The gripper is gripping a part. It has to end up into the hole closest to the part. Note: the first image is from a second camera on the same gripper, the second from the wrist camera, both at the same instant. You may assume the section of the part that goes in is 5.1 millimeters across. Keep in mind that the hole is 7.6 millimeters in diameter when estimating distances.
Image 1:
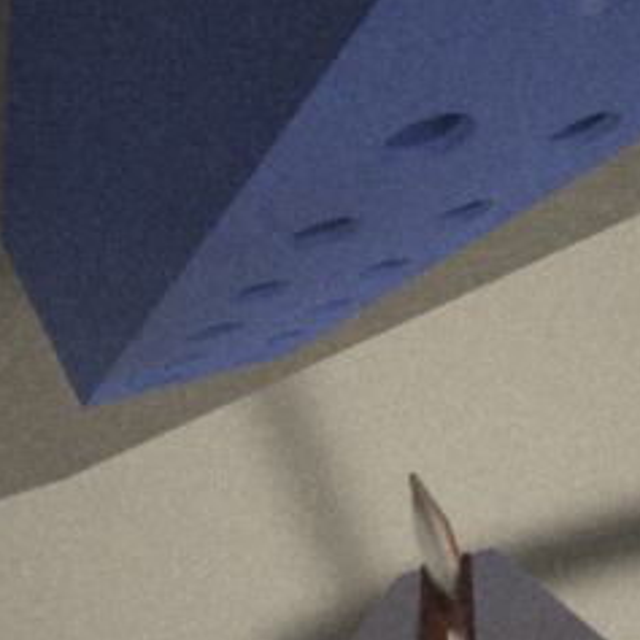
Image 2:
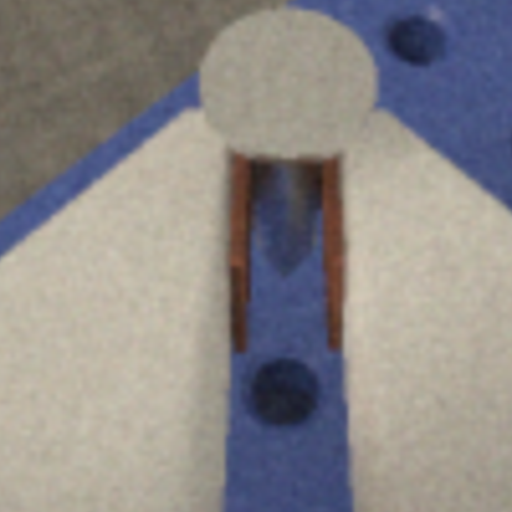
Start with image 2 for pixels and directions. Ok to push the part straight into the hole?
Yes. It's lined up and straight, so slide it straight in.
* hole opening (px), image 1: x=324, y=234
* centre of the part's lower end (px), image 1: x=411, y=472
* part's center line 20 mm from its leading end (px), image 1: x=460, y=608
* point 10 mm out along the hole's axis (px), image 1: x=355, y=318
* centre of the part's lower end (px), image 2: x=285, y=274
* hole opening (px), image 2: x=285, y=387
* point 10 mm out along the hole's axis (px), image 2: x=285, y=355
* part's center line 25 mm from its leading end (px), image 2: x=287, y=120
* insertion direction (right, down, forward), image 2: [-0.05, 0.46, 0.89]
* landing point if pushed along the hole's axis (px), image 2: x=285, y=388
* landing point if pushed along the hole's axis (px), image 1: x=324, y=234
